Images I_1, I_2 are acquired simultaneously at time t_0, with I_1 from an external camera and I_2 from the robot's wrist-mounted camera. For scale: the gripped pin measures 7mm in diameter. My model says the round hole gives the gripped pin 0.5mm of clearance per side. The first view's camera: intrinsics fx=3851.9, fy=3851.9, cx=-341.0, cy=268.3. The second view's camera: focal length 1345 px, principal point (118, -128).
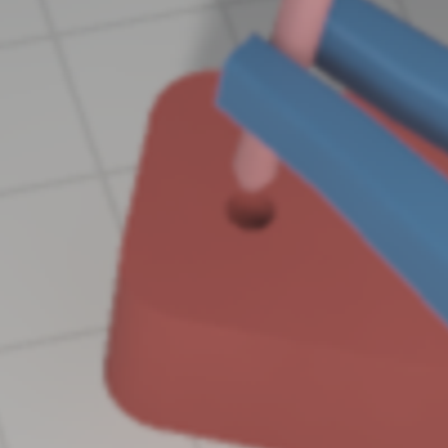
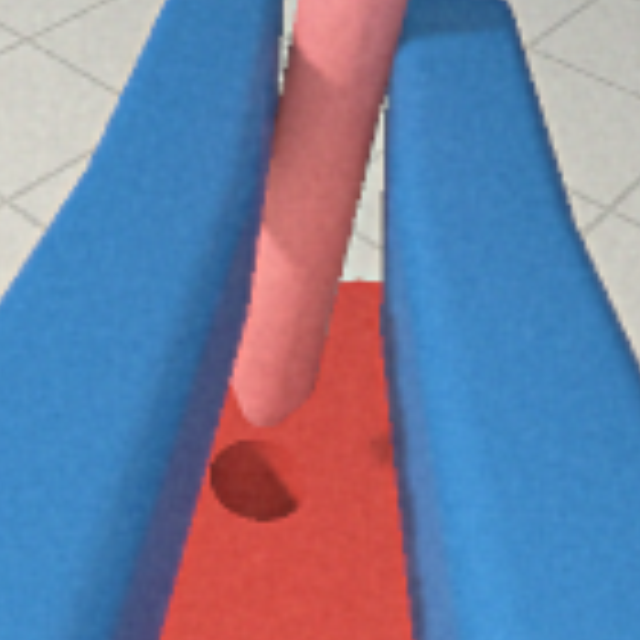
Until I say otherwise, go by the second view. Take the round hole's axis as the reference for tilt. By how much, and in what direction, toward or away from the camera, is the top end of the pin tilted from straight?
1.7° toward the camera
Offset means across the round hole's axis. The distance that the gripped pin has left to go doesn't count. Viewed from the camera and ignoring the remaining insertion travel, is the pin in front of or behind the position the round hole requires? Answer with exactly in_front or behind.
behind
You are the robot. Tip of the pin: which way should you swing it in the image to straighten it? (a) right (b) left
a
